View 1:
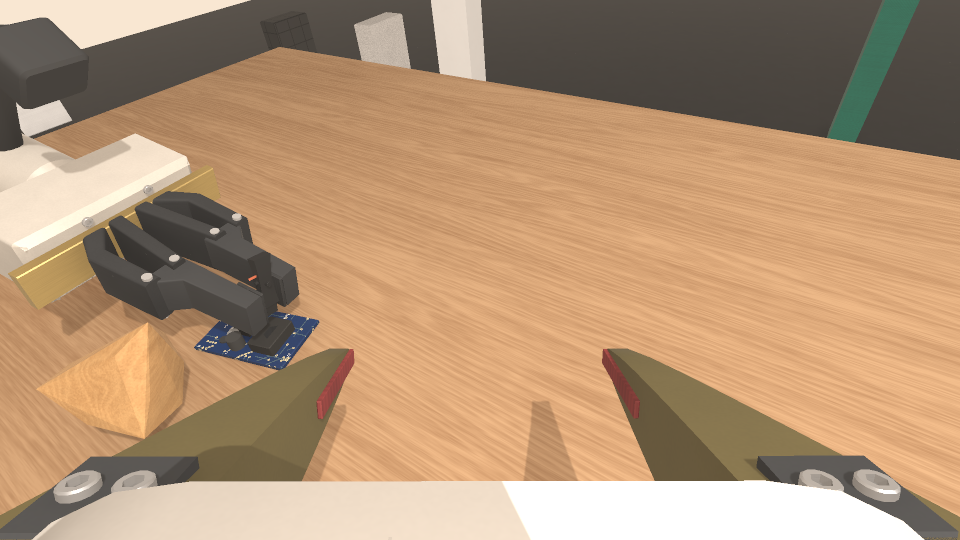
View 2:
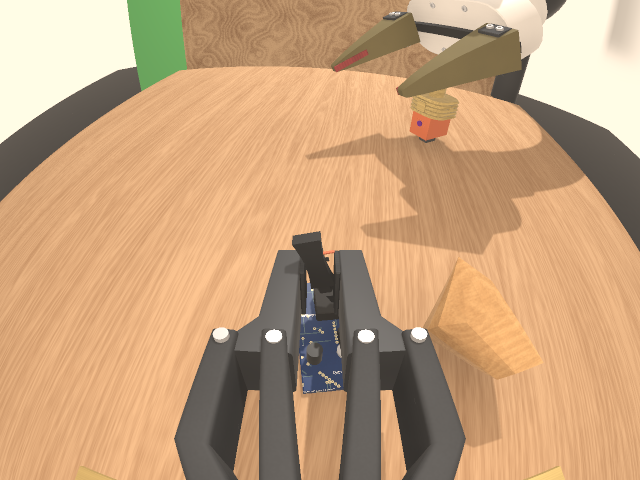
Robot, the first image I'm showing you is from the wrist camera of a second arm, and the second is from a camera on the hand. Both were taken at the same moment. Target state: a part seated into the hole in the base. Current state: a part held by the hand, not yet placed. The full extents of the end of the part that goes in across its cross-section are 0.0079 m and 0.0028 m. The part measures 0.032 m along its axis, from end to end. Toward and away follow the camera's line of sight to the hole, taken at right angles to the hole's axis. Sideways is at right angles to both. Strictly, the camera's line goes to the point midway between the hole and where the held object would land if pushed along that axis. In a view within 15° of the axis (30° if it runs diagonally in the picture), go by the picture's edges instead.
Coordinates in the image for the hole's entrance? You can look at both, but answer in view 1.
(269, 331)

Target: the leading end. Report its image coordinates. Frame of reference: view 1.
(270, 313)

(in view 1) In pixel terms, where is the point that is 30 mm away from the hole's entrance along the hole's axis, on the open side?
(247, 288)

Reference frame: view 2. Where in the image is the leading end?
(325, 290)

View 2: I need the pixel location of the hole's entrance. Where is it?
(337, 298)

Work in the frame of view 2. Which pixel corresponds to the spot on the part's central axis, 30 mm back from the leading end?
(308, 242)

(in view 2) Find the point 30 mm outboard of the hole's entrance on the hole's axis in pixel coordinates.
(343, 253)

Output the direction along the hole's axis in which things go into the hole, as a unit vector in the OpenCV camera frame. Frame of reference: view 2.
[-0.04, 0.71, 0.70]

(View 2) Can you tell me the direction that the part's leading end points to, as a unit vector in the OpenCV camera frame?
[0.23, 0.68, 0.70]

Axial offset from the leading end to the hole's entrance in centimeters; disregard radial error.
0.78 cm

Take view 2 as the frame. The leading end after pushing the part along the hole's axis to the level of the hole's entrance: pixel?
(325, 300)

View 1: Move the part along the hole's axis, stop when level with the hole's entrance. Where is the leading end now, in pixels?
(275, 323)

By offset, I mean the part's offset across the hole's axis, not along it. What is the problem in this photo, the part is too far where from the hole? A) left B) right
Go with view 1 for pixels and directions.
B

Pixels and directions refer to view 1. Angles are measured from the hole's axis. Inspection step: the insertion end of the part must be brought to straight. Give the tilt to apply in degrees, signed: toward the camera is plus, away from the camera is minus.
-8°

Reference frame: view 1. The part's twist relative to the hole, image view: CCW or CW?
CW

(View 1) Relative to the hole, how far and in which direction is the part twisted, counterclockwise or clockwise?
It's twisted 7° clockwise.

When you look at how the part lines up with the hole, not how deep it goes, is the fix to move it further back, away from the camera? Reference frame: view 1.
No

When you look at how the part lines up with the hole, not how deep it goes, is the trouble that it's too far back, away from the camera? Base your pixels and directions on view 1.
Yes

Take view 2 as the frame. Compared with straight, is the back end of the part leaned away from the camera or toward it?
Toward the camera

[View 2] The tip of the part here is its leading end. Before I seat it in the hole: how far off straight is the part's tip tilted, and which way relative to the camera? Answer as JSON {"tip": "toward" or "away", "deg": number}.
{"tip": "away", "deg": 3}

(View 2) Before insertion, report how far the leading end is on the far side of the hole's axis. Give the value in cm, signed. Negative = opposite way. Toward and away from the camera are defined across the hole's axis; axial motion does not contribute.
-0.16
